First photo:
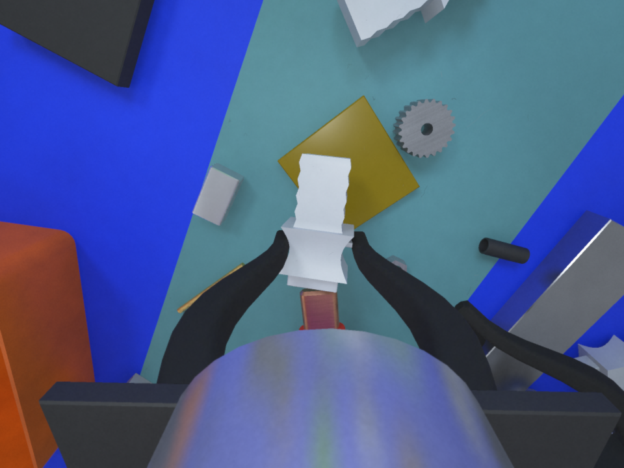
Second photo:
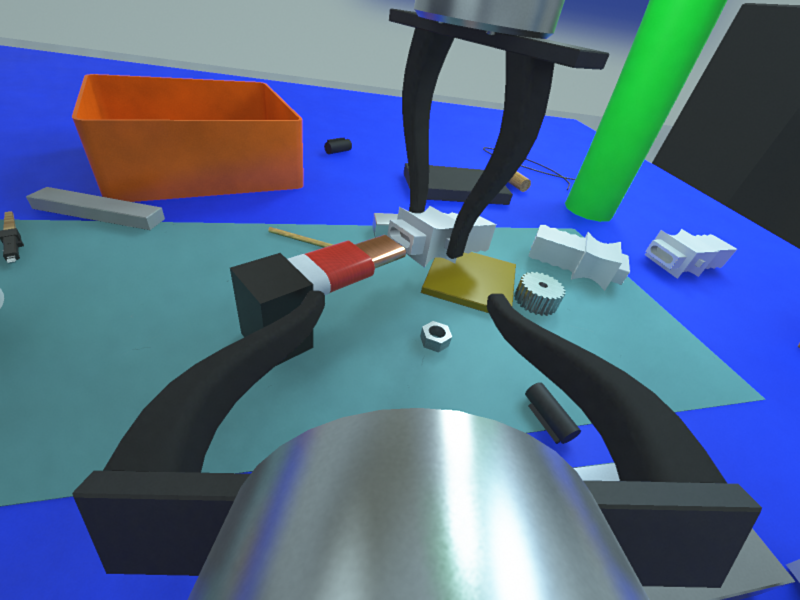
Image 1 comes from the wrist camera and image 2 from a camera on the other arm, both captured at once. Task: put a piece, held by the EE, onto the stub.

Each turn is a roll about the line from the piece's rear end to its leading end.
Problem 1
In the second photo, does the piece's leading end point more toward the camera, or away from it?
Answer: toward

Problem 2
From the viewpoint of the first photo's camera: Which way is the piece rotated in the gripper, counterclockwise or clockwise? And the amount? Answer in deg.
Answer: clockwise, 6°

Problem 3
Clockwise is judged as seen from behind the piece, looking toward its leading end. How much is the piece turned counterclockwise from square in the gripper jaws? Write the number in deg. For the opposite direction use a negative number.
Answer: -6
